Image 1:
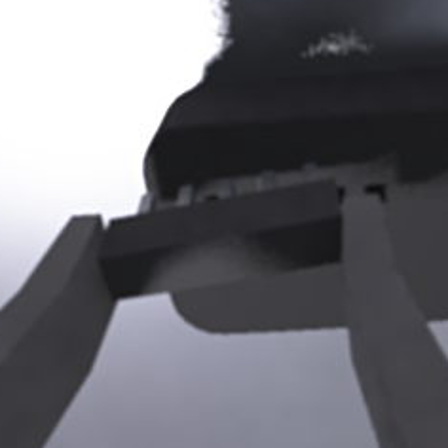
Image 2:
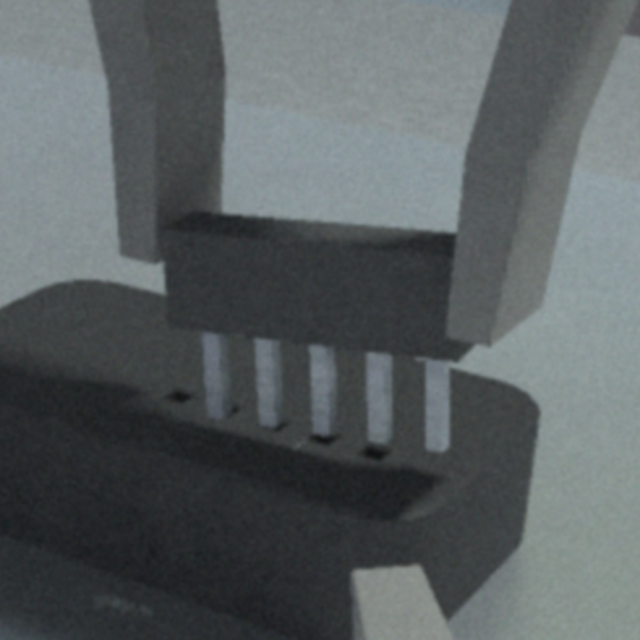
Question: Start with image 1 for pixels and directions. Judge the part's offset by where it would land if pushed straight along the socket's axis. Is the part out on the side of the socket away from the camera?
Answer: No
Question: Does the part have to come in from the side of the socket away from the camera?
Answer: No
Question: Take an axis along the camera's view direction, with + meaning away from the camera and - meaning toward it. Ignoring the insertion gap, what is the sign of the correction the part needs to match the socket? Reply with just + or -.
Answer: +
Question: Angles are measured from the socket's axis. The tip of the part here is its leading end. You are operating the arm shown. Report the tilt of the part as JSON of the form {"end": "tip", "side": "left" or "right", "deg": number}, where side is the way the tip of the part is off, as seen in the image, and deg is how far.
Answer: {"end": "tip", "side": "left", "deg": 5}
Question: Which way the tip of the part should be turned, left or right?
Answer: It should be turned to the right.
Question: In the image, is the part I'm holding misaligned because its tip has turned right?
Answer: No
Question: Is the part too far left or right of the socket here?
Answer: left
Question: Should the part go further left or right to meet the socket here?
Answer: right
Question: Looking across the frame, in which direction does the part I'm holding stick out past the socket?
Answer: To the left.
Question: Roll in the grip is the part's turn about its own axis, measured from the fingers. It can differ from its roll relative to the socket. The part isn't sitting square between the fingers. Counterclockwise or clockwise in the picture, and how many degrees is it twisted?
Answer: Counterclockwise, 4°
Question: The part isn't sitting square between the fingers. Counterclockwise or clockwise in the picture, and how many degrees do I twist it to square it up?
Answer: Clockwise, 4°
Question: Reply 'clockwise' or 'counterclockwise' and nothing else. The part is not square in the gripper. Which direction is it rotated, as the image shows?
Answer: counterclockwise
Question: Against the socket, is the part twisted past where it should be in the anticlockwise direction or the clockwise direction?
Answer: anticlockwise
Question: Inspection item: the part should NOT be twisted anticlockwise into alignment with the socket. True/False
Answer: True
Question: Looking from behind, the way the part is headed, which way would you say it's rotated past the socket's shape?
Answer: Counterclockwise.
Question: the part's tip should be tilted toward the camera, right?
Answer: yes
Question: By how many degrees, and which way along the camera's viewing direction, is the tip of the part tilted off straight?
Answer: 2° away from the camera
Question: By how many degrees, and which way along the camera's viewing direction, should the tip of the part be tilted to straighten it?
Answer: 2° toward the camera
